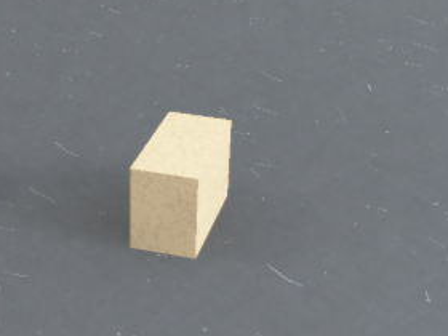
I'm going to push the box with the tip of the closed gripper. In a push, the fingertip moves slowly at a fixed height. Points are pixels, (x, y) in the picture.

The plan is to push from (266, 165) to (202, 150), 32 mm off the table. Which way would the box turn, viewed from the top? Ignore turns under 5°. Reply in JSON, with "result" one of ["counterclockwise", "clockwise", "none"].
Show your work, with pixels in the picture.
In the picture, it goes mostly left.
The center of mass is at (181, 182). Projected to the push's height, it's at (182, 169).
The push's line passes above the center of mass.
Pushing left, above the center of mass, turns it counterclockwise.
Answer: {"result": "counterclockwise"}
